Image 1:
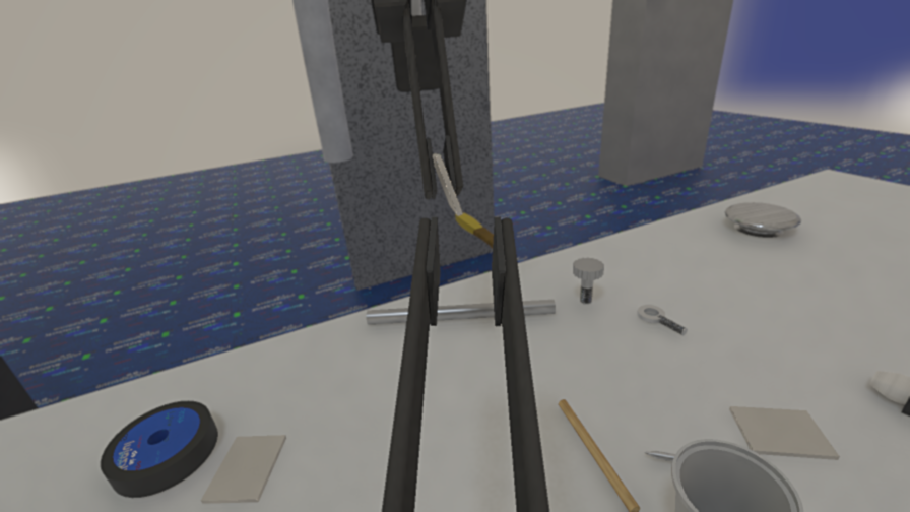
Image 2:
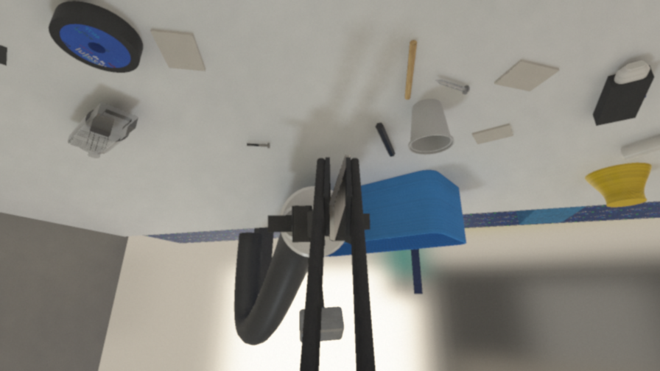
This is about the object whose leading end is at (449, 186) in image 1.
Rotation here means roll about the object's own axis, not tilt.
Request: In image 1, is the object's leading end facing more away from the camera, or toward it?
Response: toward

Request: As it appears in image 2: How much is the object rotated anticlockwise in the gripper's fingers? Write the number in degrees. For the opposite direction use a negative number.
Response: -15.2

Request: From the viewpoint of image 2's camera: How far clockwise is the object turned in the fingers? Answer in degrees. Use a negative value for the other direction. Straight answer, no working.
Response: 15.2
